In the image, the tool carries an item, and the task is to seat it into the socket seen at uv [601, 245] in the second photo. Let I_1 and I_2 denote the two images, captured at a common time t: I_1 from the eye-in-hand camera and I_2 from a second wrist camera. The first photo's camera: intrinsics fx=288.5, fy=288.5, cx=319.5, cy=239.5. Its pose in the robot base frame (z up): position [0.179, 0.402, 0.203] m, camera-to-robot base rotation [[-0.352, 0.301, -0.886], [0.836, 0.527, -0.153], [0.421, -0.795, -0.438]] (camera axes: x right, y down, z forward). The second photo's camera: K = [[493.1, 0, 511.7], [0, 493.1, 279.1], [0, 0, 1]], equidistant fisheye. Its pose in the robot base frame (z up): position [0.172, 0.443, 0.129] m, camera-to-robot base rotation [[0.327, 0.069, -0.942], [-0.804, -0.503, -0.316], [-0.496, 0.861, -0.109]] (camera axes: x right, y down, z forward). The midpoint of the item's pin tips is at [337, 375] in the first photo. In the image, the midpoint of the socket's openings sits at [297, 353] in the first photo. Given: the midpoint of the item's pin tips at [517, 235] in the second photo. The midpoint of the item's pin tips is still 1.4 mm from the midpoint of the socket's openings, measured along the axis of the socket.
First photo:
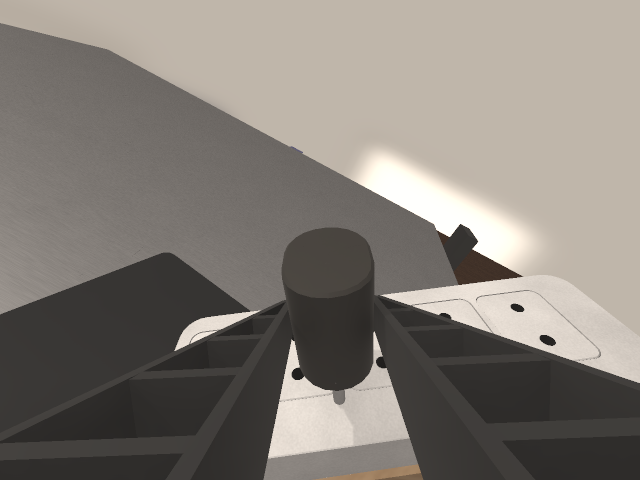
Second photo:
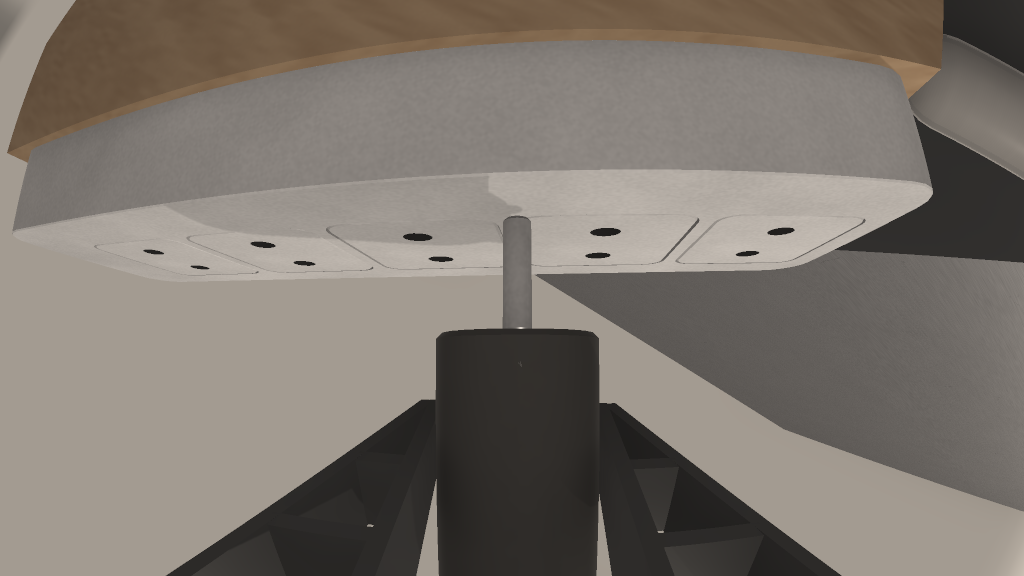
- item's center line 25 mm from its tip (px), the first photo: [334, 333]
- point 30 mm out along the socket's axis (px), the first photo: [287, 303]
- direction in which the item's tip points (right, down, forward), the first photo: [0.09, 0.85, 0.52]
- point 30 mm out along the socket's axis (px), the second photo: [605, 395]
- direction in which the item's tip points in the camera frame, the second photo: [0.00, -0.98, 0.18]
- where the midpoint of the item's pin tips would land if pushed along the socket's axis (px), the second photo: [517, 227]
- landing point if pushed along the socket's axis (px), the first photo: [338, 377]

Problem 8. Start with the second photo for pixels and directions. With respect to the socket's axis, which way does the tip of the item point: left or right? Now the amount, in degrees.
0 degrees

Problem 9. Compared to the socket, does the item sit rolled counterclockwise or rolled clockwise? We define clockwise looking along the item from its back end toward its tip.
clockwise

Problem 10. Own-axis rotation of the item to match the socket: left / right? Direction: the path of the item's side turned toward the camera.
left

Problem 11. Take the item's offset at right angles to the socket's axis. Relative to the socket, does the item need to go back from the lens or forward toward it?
Back from the lens, 13.8 mm.
